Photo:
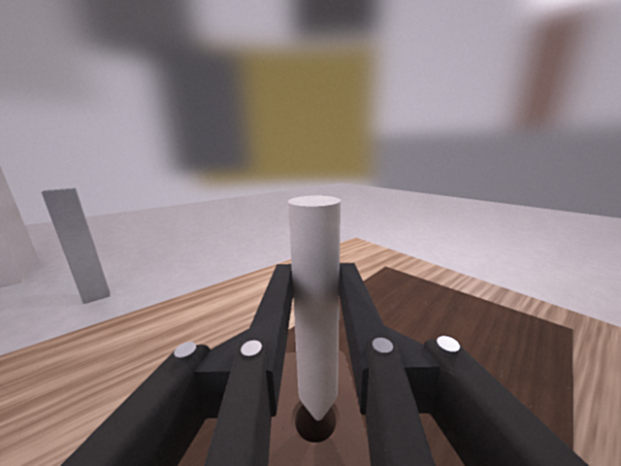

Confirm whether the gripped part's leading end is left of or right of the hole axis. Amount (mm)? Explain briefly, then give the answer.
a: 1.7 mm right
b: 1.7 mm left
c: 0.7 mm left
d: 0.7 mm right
Tip at (318, 415), hole at (315, 417)
Gap along the axis ≈ 2.5 mm
Pushed straight in, it lands at (318, 418)
Its miss has a component of 3.1 px right
Scale that way ≈ 1.86 px/mm
Offset = 3.1 / 1.86 = 1.7 mm
Answer: a
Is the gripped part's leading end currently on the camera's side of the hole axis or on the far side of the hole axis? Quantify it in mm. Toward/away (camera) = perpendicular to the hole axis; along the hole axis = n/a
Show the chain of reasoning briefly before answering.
Tip at (318, 415), hole at (315, 417)
Gap along the axis ≈ 2.5 mm
Pushed straight in, it lands at (318, 418)
Its miss has a component of 1.5 px towards the camera
Scale that way ≈ 1.92 px/mm
Offset = 1.5 / 1.92 = 0.8 mm
Answer: 0.8 mm to the camera's side
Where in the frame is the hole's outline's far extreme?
(315, 397)
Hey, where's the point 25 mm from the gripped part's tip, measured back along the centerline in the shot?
(317, 379)
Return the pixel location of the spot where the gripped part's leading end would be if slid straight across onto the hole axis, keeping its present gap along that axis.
(315, 413)
